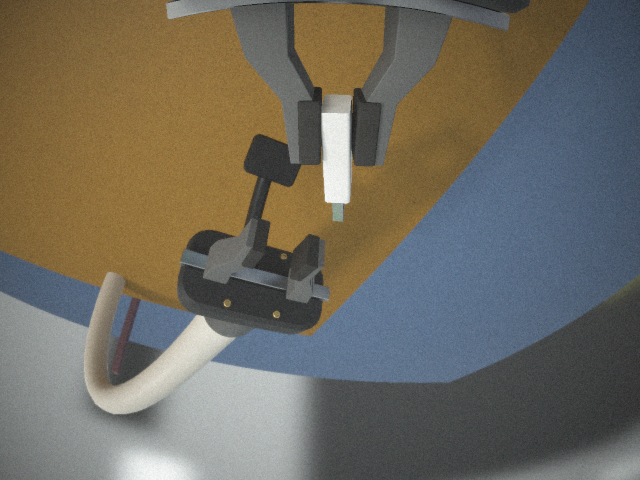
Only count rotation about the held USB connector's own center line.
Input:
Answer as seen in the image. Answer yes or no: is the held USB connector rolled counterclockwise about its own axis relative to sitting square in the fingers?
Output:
No
